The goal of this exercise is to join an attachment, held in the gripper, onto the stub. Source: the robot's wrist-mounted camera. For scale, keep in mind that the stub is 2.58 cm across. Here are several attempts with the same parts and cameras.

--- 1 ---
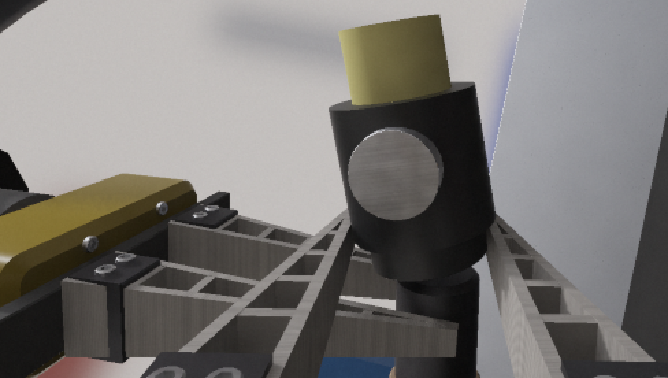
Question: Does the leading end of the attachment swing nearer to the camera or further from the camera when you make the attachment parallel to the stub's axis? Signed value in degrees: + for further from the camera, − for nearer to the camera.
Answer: 0

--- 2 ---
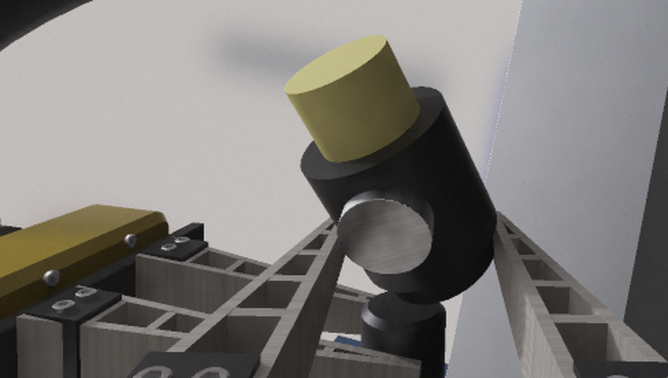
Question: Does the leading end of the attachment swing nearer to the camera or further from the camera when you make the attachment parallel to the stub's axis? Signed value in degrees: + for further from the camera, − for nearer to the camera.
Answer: -20

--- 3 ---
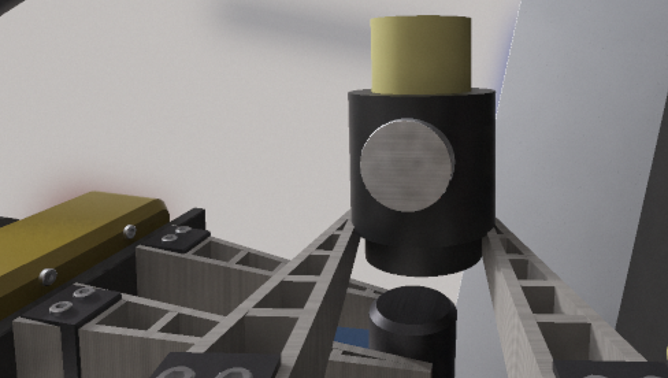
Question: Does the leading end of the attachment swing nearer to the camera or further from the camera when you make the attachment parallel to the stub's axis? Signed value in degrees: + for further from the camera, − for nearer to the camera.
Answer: 4

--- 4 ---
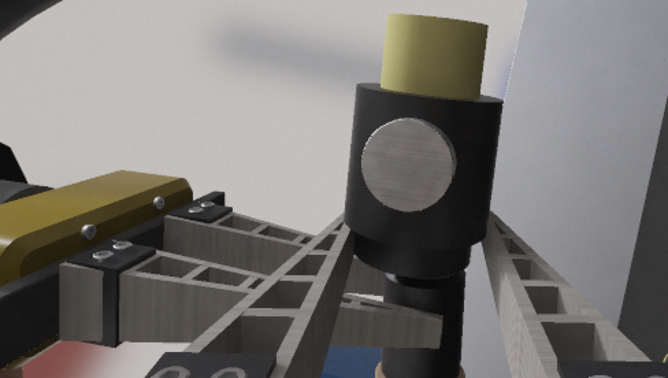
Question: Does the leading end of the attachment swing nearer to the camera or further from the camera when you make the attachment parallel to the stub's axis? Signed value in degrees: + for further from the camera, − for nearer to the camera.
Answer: 0

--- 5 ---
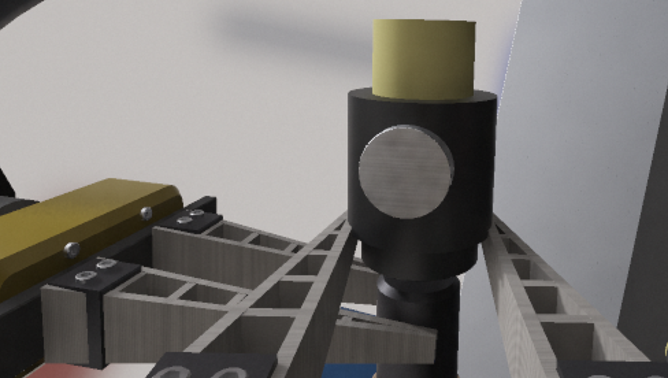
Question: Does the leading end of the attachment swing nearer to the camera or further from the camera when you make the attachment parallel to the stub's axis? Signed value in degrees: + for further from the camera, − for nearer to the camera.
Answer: 0

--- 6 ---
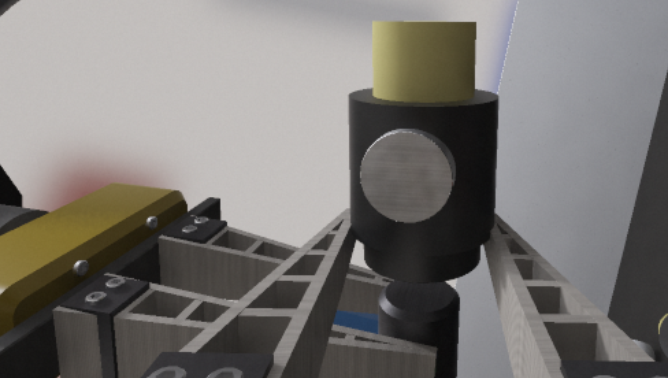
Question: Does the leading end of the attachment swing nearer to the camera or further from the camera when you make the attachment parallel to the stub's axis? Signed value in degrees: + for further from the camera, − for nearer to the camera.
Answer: 3
